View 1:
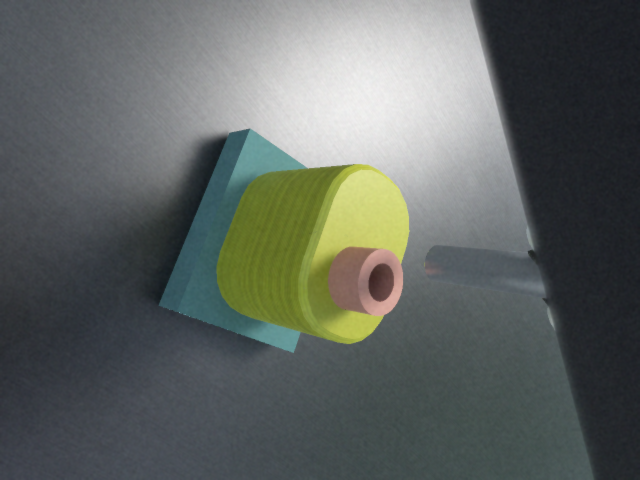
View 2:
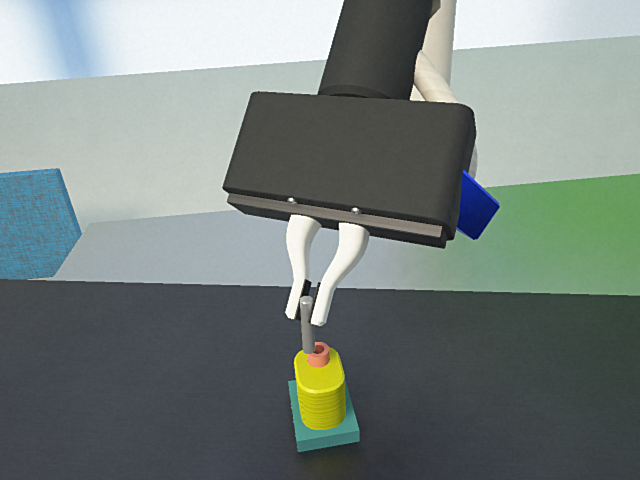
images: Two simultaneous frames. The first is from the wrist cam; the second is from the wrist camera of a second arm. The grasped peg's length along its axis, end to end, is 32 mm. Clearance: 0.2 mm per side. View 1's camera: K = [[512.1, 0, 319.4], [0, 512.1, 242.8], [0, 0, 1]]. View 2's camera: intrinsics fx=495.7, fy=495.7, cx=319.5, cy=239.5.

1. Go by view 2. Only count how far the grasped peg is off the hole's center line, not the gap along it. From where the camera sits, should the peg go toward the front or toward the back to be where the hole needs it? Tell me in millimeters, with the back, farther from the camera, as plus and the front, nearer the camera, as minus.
+7 mm
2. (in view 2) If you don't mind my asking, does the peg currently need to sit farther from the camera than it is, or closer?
farther
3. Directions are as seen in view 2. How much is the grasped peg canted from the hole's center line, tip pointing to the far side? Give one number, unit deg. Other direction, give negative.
-2
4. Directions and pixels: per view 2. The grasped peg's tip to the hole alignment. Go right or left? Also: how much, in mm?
right, 5 mm
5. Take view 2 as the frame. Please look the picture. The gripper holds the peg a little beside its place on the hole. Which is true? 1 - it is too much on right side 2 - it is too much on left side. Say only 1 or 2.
2
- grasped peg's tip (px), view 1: (435, 262)
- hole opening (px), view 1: (381, 282)
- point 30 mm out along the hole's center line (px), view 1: (552, 306)
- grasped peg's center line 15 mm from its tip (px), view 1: (514, 272)
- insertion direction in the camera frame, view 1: [-0.66, -0.05, 0.75]
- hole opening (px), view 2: (317, 349)
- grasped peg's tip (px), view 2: (309, 350)
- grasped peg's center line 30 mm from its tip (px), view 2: (306, 302)
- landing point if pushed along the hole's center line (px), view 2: (309, 359)
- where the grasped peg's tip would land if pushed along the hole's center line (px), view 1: (408, 260)
